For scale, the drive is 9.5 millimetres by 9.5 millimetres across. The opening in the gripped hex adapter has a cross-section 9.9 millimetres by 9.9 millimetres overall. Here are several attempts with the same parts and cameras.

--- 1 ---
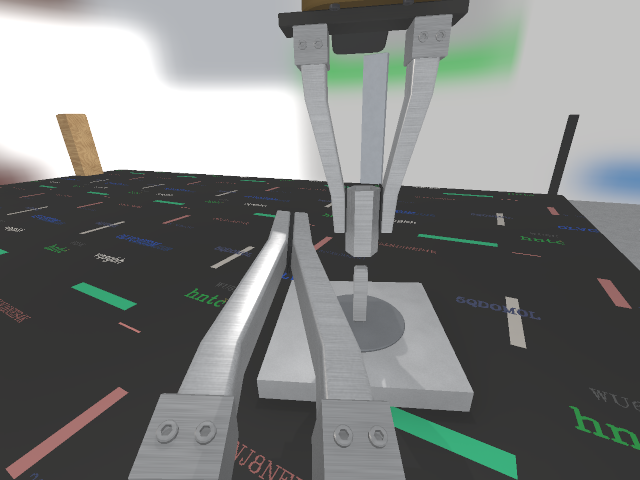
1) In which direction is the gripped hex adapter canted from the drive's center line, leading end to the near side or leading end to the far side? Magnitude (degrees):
0.0 degrees

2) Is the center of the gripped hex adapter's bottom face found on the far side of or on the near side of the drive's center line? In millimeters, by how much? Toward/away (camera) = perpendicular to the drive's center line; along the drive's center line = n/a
0.0 mm

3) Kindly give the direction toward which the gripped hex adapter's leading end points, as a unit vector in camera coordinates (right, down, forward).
[0.03, 0.92, 0.38]

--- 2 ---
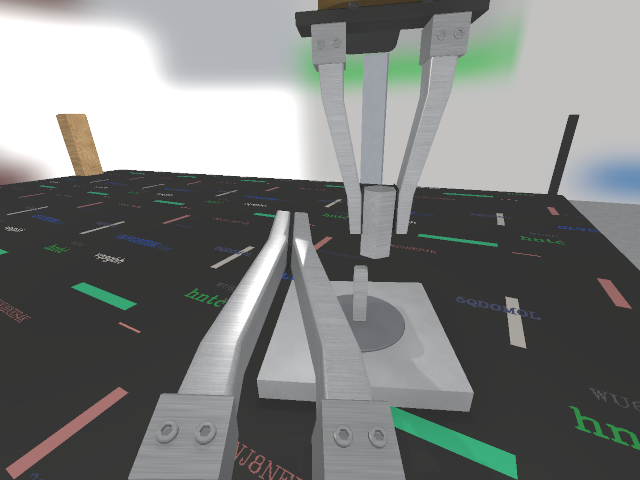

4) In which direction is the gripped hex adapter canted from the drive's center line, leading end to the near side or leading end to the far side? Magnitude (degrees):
0.6 degrees to the far side

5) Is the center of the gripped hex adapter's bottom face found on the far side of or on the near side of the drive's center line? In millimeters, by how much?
0.5 mm to the near side

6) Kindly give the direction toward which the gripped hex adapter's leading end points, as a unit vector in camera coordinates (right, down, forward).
[0.00, 0.92, 0.39]

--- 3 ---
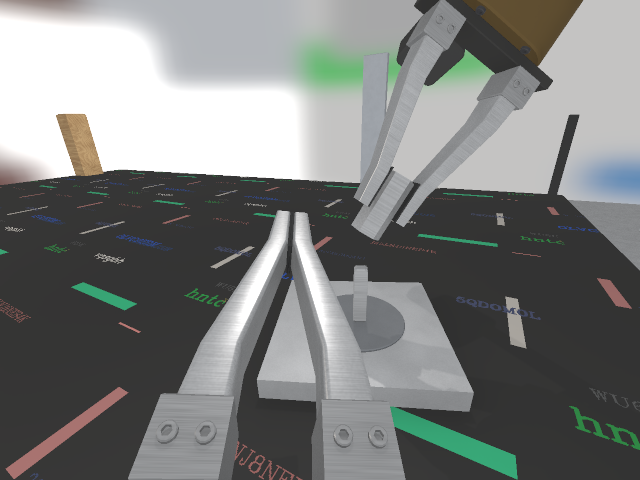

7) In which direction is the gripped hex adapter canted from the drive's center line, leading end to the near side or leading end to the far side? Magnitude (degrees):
12.9 degrees to the near side

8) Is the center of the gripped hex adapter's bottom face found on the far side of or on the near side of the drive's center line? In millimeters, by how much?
5.4 mm to the far side

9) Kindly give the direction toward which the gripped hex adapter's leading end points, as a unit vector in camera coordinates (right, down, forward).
[-0.49, 0.84, 0.23]

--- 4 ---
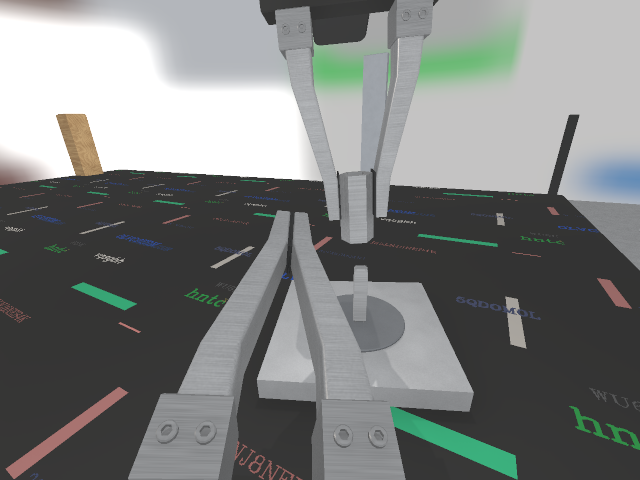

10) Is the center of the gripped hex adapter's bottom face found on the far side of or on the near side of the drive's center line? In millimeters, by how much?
1.7 mm to the far side

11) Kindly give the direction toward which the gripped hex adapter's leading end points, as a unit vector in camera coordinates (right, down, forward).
[0.08, 0.92, 0.37]

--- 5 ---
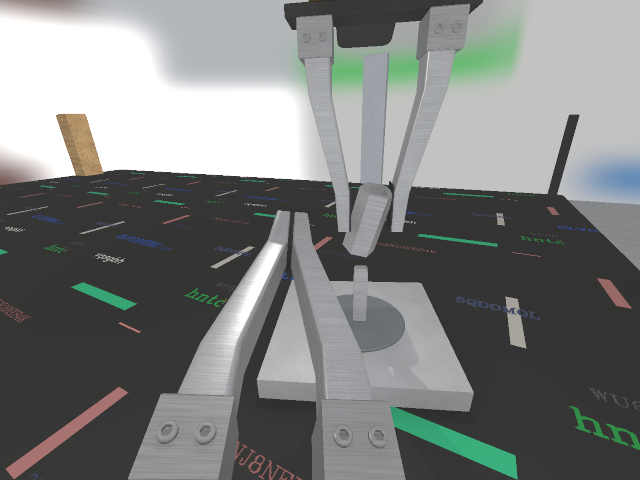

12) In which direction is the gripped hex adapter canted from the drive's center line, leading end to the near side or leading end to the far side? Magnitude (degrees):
12.4 degrees to the far side

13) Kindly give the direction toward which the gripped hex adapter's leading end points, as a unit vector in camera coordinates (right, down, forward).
[-0.18, 0.79, 0.59]

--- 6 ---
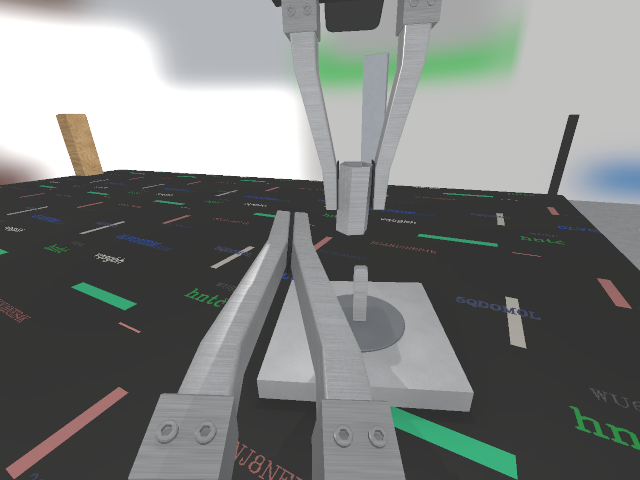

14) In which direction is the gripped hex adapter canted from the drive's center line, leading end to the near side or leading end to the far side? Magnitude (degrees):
3.5 degrees to the far side

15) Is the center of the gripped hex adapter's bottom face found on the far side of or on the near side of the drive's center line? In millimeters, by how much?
3.0 mm to the far side

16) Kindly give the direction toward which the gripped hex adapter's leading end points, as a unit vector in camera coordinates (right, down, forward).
[-0.02, 0.90, 0.44]

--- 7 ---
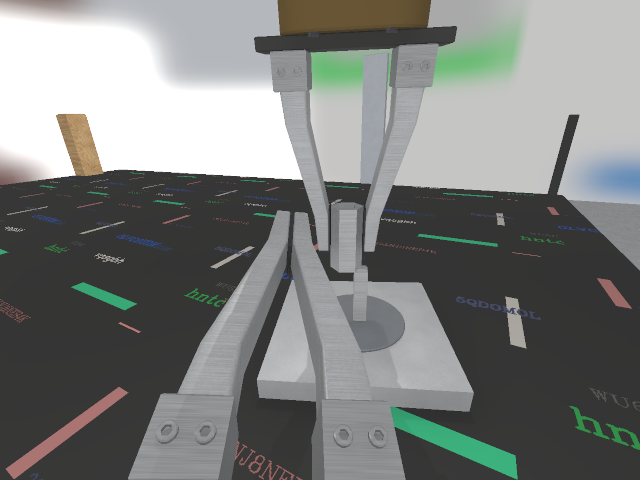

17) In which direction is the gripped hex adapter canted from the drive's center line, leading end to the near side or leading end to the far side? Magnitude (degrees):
0.0 degrees

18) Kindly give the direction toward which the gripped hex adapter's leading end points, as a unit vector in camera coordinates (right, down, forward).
[0.03, 0.92, 0.38]

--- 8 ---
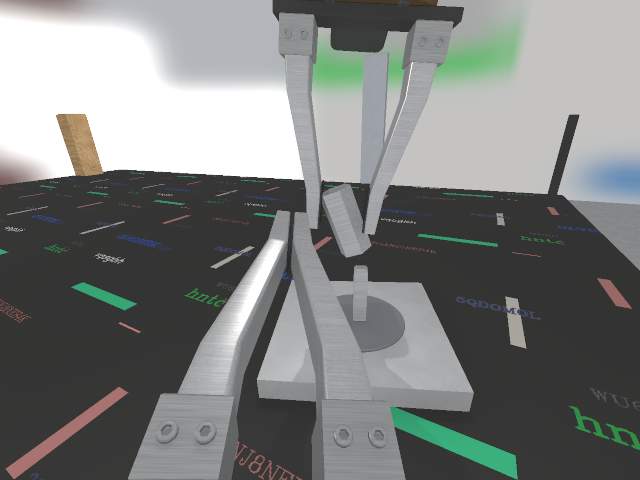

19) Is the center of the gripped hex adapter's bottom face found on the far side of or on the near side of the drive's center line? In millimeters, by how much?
1.8 mm to the near side

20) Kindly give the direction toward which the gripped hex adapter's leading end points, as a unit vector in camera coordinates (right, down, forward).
[0.37, 0.87, 0.32]
